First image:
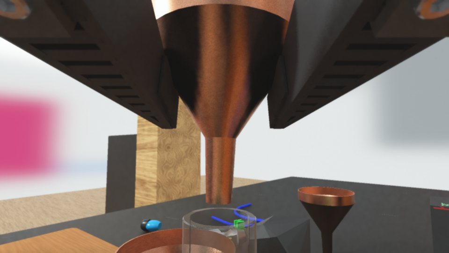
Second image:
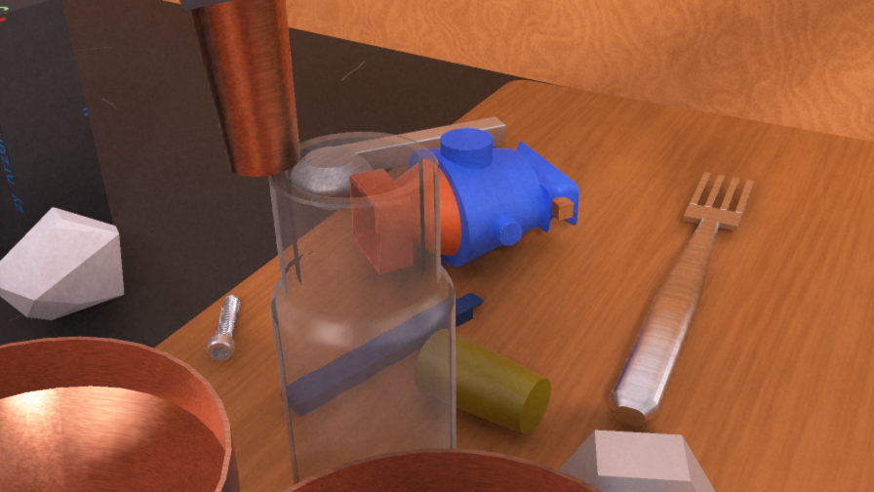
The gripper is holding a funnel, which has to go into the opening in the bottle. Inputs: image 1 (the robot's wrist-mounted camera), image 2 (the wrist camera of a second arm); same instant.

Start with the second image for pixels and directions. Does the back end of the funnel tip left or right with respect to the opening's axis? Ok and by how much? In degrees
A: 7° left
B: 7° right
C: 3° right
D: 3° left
D
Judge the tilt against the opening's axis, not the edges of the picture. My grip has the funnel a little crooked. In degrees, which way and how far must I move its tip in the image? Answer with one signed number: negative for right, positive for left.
3°
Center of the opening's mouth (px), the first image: (219, 216)
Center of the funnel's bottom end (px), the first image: (218, 202)
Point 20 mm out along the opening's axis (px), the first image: (219, 157)
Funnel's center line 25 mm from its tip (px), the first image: (220, 138)
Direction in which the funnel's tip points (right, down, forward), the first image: [-0.03, 0.99, -0.13]
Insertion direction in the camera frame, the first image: [0.00, 1.00, -0.09]
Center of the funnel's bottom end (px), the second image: (264, 161)
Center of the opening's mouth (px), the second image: (354, 165)
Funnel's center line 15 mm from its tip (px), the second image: (247, 60)
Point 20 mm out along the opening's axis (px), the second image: (344, 32)
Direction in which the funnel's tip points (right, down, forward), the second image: [0.06, 0.87, 0.50]
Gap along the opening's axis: 2.0 mm
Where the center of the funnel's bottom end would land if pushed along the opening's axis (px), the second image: (266, 173)
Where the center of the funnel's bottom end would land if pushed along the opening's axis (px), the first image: (218, 207)
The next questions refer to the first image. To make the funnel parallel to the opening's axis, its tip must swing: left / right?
Right
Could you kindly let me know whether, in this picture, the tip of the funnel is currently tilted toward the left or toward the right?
The tip is tilted toward the left.
